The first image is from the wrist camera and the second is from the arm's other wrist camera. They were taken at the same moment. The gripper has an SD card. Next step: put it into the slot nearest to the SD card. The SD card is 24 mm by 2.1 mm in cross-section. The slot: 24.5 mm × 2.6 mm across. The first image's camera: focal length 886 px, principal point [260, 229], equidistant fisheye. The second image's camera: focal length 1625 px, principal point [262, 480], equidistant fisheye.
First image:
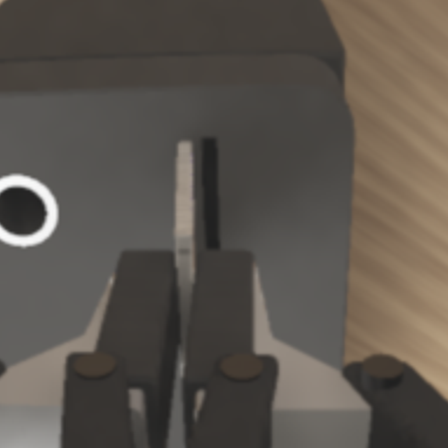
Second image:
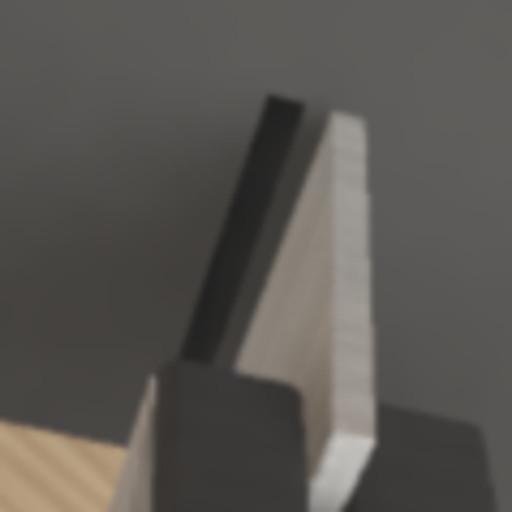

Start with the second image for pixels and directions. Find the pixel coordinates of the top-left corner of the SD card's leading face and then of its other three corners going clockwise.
[333, 109], [364, 118], [255, 391], [228, 384]
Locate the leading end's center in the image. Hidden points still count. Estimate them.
[292, 258]
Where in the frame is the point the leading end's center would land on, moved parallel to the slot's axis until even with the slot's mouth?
[292, 257]
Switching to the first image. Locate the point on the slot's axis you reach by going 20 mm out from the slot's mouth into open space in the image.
[209, 267]
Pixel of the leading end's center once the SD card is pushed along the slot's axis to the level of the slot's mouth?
[186, 209]
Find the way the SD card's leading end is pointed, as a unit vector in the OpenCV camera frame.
[-0.07, -0.45, 0.89]
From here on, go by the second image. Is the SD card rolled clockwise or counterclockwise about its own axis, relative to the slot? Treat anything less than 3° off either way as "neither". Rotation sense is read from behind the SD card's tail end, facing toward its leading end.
neither
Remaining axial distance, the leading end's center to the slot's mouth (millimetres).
0 mm
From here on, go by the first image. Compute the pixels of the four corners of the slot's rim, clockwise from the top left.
[200, 137], [217, 137], [220, 272], [205, 272]
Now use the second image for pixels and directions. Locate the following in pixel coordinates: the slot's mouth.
[234, 247]
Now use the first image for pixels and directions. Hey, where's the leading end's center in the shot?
[186, 210]
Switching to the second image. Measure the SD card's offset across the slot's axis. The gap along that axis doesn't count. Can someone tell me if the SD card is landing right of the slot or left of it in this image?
It's landing right of it.
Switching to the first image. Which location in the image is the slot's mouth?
[211, 207]
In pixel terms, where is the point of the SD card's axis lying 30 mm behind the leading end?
[186, 307]
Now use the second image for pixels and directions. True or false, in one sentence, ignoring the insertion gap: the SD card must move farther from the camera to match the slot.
False, it must not move farther from the camera.
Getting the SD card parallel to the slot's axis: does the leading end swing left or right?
Left
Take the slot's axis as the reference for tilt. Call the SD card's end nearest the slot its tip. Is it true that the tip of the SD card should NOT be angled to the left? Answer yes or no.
no
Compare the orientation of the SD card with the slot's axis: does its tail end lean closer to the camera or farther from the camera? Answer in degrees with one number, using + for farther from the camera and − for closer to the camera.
-1
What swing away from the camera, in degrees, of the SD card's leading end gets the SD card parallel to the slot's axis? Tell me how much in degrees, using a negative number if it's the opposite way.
-1
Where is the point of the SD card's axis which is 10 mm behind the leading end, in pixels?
[289, 347]
